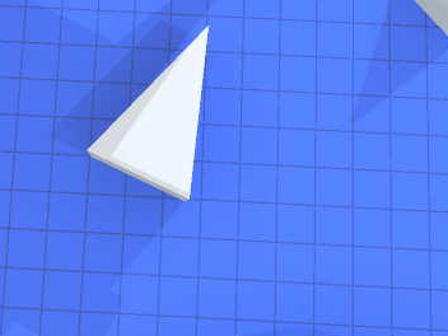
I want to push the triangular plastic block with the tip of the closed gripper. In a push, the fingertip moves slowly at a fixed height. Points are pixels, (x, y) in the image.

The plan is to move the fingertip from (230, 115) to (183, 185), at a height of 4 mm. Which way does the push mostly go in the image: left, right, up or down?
down

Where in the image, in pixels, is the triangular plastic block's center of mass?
(160, 128)

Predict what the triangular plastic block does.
It slides, and turns clockwise by about 15° (seen from above).
